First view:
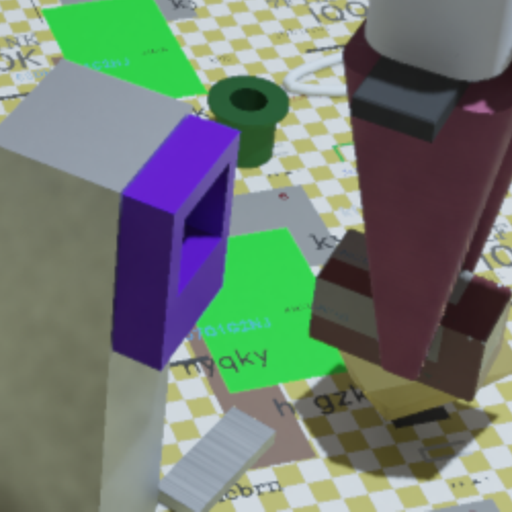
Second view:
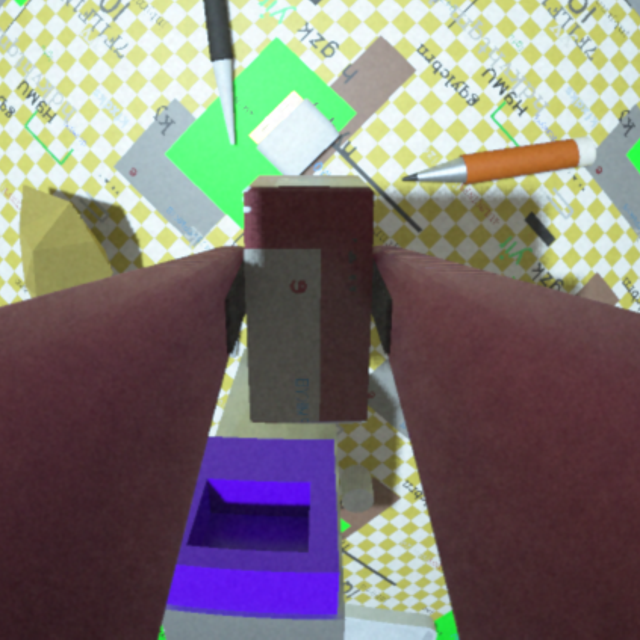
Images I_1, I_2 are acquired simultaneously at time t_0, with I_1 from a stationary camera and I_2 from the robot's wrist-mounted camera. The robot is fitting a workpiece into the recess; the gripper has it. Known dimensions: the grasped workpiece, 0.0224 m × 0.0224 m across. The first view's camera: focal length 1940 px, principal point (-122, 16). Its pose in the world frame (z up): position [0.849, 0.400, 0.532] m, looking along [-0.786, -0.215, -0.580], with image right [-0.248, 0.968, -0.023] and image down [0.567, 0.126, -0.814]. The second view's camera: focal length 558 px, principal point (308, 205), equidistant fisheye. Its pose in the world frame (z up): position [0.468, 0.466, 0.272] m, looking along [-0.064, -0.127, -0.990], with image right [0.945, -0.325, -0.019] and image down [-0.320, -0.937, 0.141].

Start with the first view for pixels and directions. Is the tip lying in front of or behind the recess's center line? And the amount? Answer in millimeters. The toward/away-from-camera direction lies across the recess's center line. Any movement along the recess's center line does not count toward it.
19.4 mm in front

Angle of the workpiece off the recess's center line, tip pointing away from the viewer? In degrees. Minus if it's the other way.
0

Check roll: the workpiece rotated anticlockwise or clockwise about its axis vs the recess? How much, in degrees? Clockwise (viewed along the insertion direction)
1 degree anticlockwise
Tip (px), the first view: (327, 281)
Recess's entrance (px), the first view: (203, 229)
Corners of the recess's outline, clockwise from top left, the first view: (230, 161), (221, 238), (177, 297), (184, 219)
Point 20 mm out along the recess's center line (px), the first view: (267, 253)
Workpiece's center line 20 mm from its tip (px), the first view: (398, 309)
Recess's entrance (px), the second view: (252, 513)
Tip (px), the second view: (308, 398)
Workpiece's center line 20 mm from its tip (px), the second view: (308, 310)
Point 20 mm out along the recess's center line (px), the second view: (249, 452)
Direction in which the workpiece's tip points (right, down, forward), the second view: [0.00, 0.99, 0.14]
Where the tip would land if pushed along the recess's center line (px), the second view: (308, 545)
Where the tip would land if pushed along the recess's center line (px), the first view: (183, 226)
